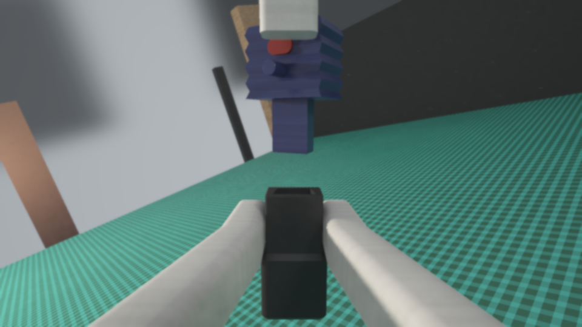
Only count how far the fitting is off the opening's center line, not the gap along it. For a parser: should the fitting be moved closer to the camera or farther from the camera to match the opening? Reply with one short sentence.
It should be moved closer to the camera.
